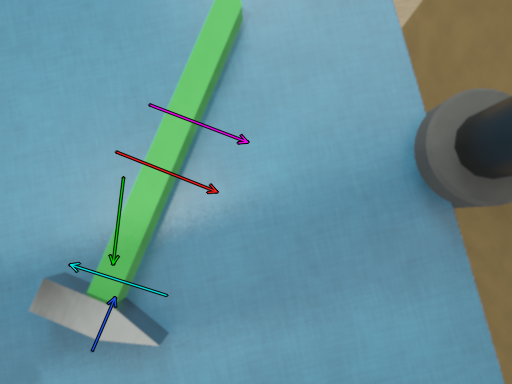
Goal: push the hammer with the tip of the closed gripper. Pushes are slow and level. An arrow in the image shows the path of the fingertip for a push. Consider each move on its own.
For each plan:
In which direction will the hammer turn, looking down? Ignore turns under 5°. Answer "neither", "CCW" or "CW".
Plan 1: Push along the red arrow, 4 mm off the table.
CW
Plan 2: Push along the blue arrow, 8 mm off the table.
CCW
